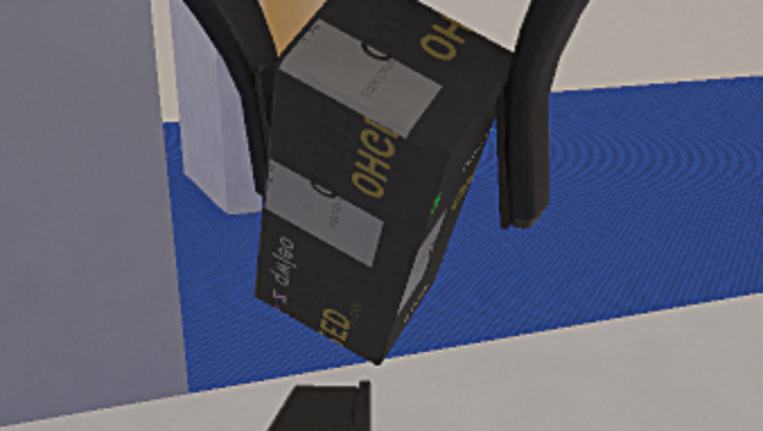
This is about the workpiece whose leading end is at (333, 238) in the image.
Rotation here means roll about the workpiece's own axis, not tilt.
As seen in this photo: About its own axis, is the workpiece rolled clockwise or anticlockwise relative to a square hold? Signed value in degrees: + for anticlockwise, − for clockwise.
-27
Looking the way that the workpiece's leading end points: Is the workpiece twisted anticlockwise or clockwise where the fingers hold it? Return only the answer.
Anticlockwise
